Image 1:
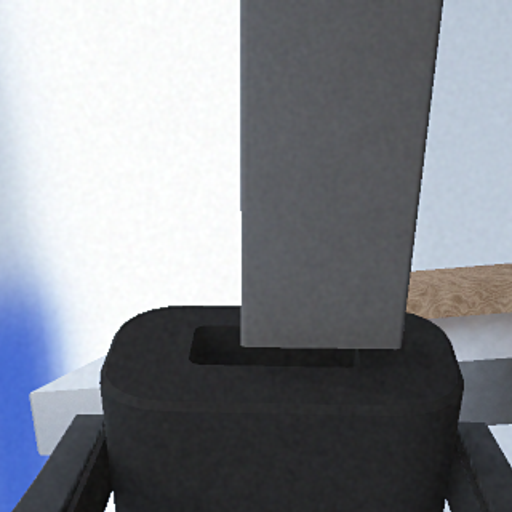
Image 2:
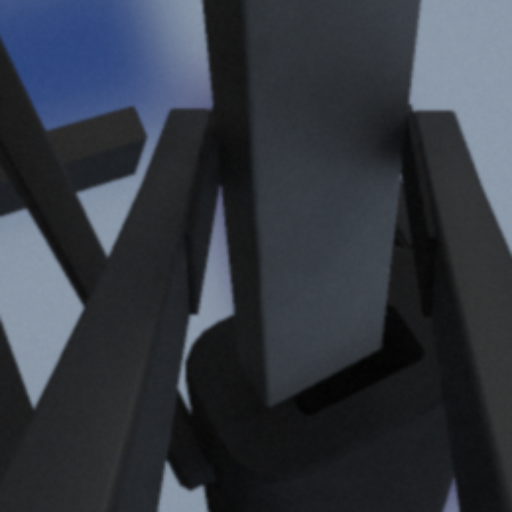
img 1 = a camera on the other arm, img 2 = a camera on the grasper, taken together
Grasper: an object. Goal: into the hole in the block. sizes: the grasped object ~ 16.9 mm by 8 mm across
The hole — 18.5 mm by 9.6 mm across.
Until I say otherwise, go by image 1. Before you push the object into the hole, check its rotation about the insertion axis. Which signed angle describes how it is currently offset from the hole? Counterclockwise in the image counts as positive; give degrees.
+2°
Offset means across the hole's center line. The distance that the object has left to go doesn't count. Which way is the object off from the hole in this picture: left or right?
right
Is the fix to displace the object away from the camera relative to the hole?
Yes
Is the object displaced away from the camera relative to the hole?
No
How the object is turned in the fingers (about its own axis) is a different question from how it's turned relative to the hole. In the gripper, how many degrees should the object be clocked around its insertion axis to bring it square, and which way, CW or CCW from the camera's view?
31° CW
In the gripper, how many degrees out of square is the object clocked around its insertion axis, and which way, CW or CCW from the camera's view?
31° CCW
